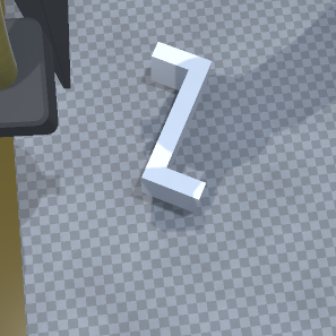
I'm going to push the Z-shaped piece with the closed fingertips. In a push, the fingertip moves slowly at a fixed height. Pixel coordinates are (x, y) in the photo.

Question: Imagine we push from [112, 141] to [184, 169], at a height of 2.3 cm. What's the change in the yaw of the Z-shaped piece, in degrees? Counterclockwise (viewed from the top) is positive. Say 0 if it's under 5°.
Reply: 22
